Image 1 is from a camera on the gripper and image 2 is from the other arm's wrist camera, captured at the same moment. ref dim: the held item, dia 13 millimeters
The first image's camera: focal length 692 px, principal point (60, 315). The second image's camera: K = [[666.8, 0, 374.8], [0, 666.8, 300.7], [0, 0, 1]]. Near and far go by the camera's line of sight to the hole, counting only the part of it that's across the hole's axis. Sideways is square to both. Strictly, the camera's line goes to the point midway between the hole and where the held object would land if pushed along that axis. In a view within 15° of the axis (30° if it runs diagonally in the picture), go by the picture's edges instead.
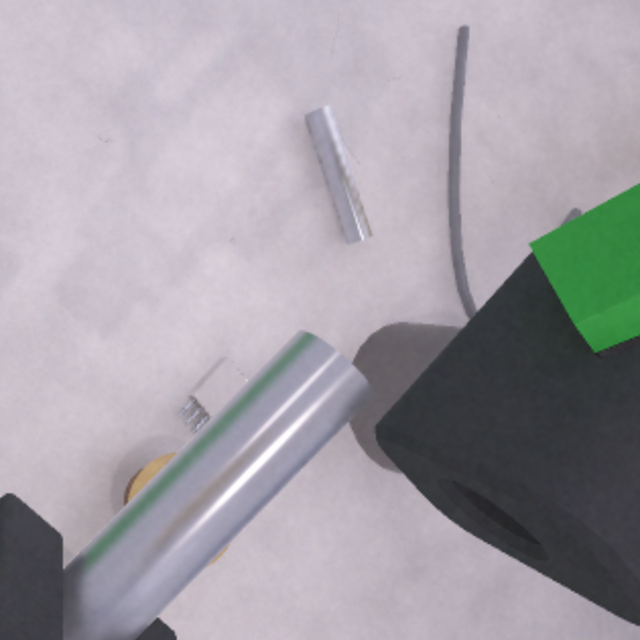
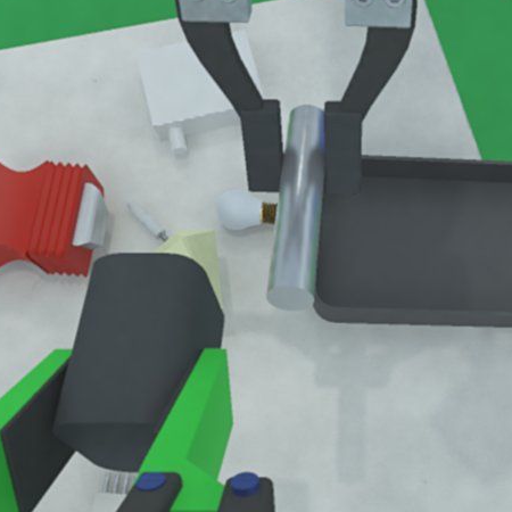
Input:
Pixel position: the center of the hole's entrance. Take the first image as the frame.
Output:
(489, 517)

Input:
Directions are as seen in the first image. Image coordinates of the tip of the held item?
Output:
(334, 363)

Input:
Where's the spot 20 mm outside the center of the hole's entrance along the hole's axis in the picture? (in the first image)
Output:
(396, 623)

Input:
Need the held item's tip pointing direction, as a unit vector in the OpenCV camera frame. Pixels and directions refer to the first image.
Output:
[0.71, -0.70, 0.03]

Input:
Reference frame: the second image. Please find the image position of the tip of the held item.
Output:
(290, 298)

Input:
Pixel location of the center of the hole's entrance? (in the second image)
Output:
(166, 291)

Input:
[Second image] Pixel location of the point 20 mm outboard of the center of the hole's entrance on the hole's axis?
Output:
(177, 229)

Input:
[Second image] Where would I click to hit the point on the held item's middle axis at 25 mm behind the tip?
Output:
(297, 225)

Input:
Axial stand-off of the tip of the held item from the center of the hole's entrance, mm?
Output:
0.4 mm

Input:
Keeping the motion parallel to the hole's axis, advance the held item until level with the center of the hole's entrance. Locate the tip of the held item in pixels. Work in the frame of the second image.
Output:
(290, 300)

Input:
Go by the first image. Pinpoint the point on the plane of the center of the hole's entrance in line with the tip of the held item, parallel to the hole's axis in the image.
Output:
(336, 361)

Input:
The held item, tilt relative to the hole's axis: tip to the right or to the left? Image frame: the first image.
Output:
Right

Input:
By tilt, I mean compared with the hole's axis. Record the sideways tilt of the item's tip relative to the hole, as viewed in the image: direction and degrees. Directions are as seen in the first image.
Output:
Right, 2°

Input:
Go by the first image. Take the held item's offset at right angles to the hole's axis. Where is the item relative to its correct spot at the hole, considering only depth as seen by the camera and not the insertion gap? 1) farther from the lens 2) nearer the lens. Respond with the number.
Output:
2

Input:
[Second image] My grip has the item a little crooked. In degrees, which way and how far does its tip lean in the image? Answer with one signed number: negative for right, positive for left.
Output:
2°

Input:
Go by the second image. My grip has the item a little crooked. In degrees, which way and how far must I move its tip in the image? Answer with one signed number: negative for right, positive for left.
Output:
-2°
